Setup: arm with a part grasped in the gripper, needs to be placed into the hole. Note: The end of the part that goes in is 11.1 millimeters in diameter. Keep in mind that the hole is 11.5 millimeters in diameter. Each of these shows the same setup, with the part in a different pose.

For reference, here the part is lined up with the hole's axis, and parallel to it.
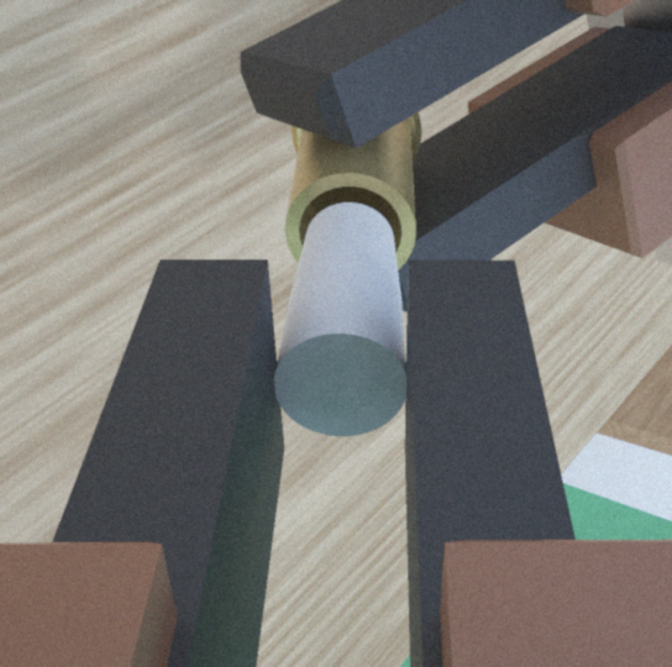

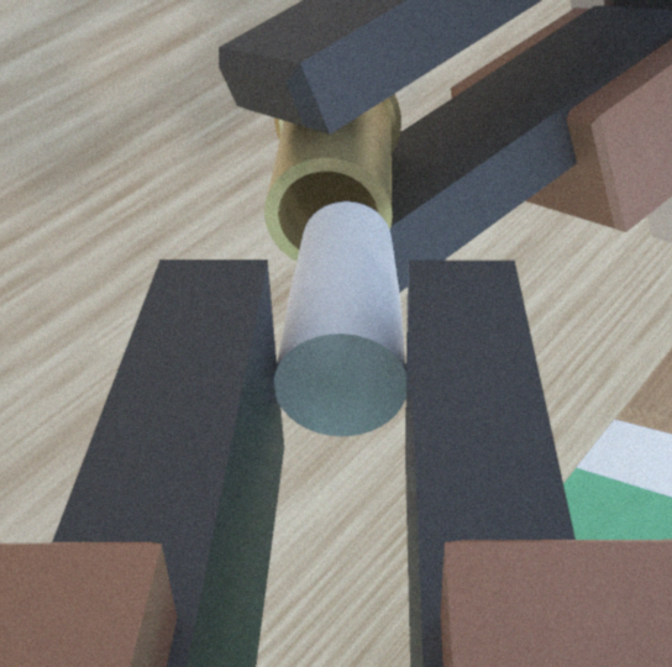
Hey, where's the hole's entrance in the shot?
(328,216)

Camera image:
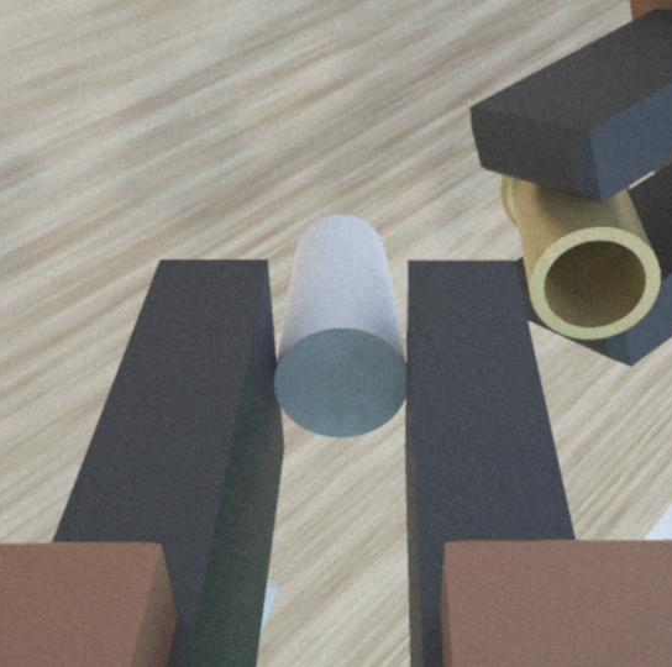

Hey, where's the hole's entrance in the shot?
(594,285)

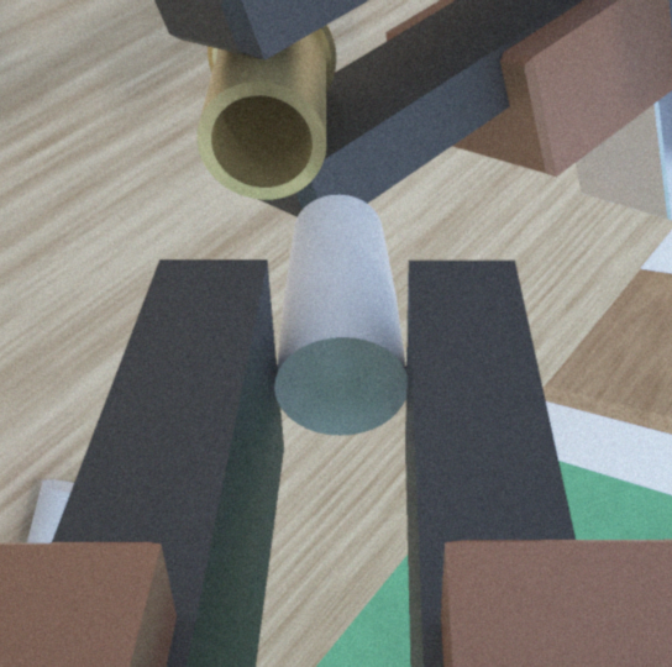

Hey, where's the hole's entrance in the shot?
(262,143)
